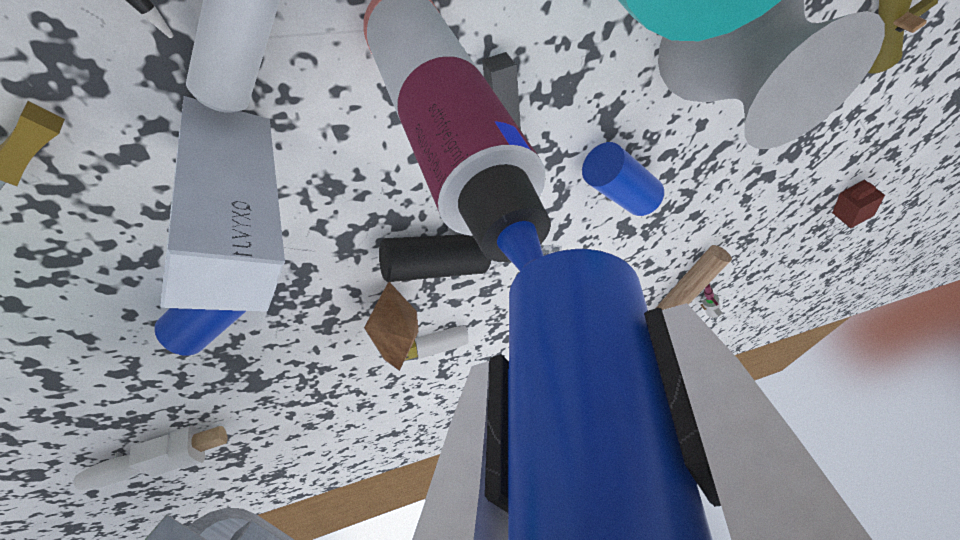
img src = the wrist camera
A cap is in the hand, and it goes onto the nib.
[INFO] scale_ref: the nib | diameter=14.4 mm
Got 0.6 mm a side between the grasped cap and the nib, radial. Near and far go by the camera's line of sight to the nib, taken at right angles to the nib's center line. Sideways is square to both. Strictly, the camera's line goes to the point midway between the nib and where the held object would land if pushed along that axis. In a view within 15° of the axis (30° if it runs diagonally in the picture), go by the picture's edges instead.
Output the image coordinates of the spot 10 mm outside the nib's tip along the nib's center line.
[560, 316]
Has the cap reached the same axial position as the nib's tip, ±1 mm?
No
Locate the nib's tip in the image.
[533, 267]
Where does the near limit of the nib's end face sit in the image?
[529, 261]
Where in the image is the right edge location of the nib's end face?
[545, 260]
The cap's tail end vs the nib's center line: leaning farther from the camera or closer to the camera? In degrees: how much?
16° closer
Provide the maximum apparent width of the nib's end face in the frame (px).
27
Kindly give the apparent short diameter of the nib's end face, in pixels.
14
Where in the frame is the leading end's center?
[573, 294]
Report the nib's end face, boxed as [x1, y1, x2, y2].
[521, 258, 545, 276]
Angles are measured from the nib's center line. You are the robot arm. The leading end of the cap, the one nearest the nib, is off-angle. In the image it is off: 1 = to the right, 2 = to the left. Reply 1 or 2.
1
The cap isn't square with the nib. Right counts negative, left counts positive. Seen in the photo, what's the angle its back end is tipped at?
17°
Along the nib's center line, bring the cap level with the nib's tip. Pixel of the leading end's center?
[550, 256]
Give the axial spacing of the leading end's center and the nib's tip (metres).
0.0080
